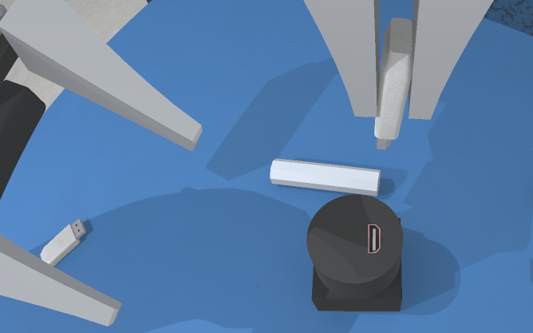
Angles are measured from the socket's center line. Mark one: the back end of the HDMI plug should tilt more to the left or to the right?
left

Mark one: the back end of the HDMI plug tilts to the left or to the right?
right

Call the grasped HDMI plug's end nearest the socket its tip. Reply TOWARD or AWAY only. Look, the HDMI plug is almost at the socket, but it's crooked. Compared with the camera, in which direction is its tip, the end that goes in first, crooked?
AWAY

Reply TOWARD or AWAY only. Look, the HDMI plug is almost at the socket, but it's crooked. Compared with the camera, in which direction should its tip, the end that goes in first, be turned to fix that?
TOWARD

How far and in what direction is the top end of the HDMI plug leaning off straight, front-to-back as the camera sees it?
4° toward the camera

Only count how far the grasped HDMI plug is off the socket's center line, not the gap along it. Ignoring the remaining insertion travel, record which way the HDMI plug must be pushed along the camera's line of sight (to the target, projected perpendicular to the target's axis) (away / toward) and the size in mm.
Toward, 5.8 mm

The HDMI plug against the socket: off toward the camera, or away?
away

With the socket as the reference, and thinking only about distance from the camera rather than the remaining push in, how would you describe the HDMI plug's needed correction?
Closer to the camera

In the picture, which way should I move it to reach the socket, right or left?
left

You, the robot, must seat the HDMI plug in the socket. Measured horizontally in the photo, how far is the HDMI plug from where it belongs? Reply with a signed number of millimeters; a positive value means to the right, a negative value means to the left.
+4.4 mm
